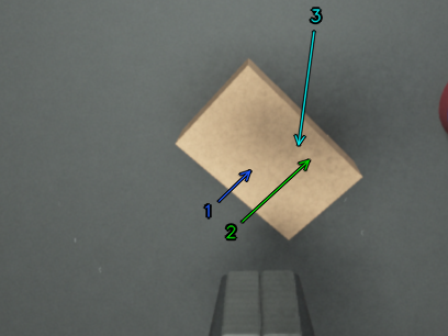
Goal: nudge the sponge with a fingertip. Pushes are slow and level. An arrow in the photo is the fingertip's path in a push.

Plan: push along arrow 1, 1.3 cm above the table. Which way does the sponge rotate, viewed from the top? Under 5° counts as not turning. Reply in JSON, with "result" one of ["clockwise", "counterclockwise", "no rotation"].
{"result": "no rotation"}
